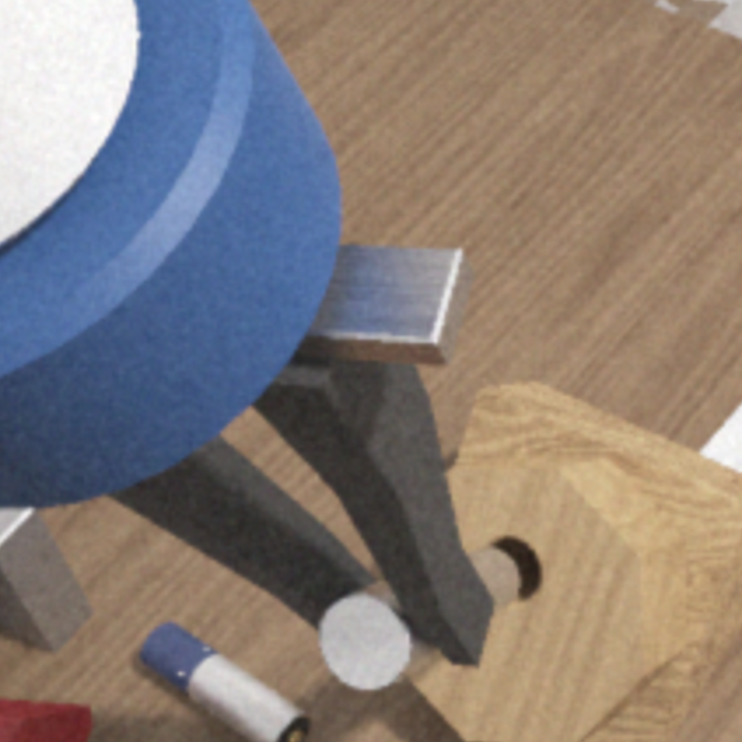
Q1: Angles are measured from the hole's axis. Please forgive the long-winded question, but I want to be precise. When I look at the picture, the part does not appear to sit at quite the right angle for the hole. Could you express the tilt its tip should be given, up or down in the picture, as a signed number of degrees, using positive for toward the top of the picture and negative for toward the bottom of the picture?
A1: -2.3°

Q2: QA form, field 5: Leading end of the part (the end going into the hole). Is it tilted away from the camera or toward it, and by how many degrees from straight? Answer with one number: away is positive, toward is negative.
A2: 5.0°

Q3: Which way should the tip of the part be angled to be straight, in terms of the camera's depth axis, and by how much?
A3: Toward the camera, 5.0°

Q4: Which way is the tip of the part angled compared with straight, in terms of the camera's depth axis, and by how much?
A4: Away from the camera, 5.0°
